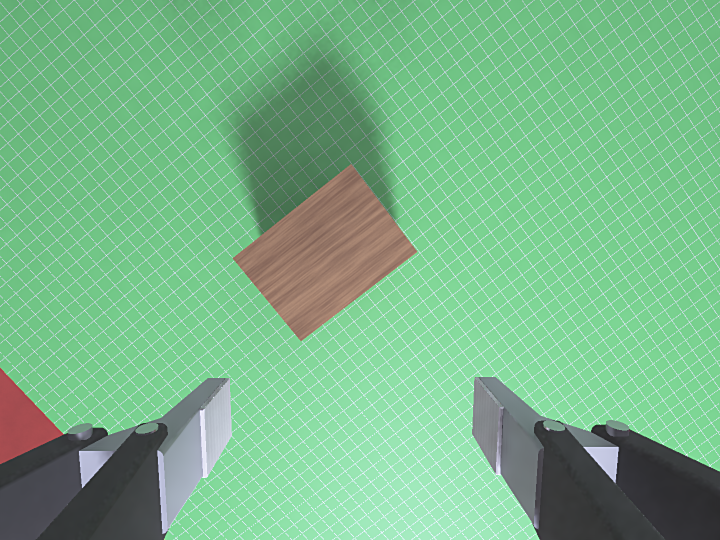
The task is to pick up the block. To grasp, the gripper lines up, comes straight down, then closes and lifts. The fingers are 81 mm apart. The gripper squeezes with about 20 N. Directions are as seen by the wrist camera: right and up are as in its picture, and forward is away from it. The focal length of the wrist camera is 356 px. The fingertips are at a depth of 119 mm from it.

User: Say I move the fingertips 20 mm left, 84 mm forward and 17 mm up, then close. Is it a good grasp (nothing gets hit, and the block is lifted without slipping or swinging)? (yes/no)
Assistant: no

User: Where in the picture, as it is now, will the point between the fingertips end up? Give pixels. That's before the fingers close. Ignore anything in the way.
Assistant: (320, 319)

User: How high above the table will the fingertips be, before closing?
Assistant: 51 mm

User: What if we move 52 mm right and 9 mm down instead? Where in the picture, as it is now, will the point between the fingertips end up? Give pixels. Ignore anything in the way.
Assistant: (507, 433)

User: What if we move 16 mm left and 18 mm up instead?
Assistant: (304, 353)
